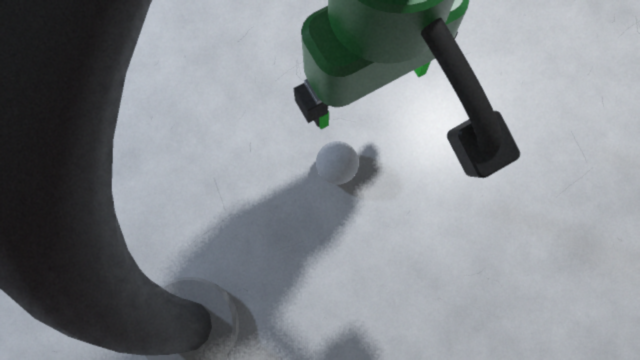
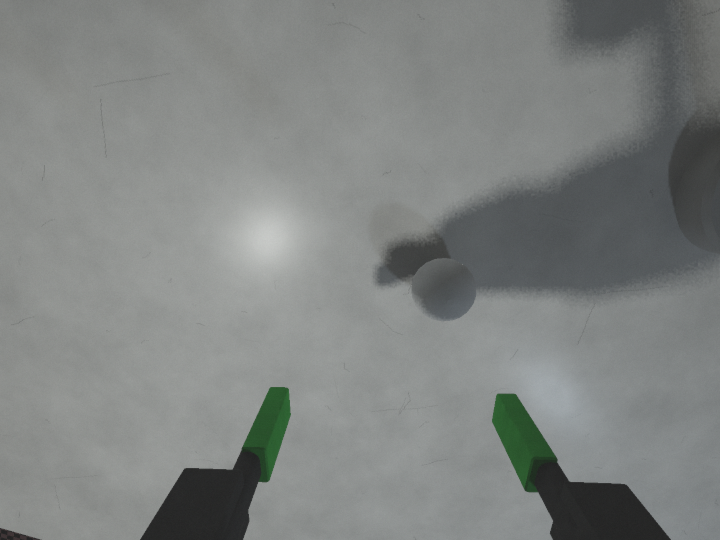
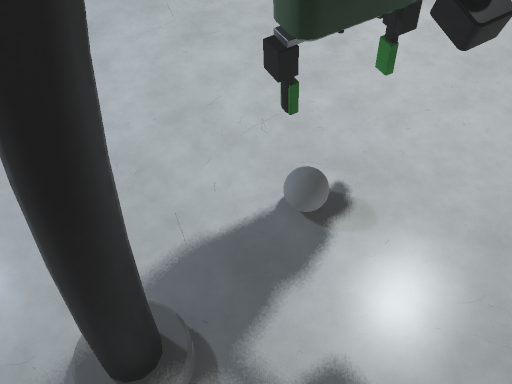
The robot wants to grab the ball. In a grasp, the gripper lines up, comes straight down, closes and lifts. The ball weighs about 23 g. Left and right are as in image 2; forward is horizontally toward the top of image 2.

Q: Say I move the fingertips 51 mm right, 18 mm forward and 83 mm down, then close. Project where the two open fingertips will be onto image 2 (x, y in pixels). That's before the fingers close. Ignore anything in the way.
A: (396, 291) and (529, 294)

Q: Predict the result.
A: It's held firmly, and lifts cleanly.

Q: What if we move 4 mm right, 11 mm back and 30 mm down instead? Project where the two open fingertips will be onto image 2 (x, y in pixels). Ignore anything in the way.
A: (313, 379) and (477, 383)

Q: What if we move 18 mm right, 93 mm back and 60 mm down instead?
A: (346, 449) and (470, 454)

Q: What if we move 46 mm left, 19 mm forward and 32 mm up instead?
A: (117, 418) and (388, 427)

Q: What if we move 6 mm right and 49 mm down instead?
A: (321, 341) and (472, 345)

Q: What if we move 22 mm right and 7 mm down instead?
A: (343, 391) and (538, 396)

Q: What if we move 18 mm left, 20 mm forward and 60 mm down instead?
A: (283, 300) and (429, 303)
